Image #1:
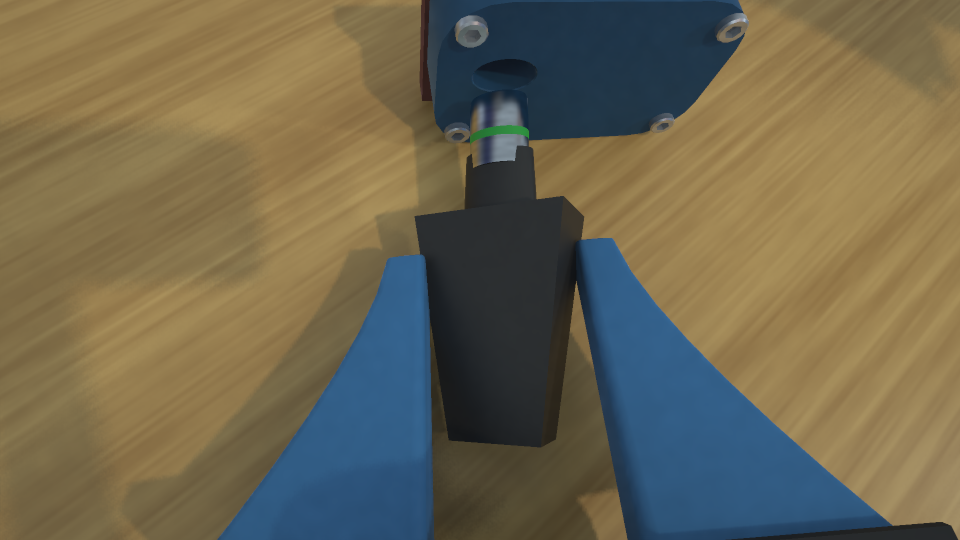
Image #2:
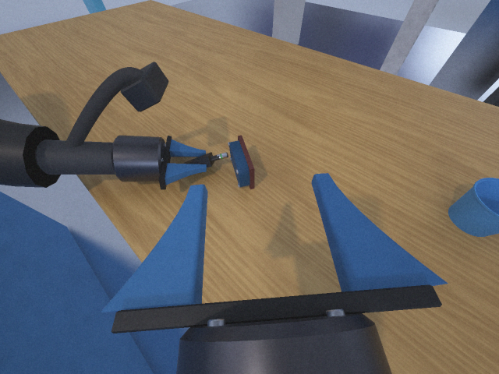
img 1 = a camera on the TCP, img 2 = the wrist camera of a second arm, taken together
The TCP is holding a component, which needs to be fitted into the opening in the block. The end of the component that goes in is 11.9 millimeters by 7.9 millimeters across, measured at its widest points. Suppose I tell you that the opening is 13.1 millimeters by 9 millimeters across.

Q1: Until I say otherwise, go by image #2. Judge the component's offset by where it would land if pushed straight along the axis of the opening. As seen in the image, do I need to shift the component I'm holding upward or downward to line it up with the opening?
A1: downward
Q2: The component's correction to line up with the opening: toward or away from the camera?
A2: Toward
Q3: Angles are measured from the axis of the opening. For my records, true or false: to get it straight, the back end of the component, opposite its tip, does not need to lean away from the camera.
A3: True
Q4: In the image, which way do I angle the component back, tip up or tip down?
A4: Tip down
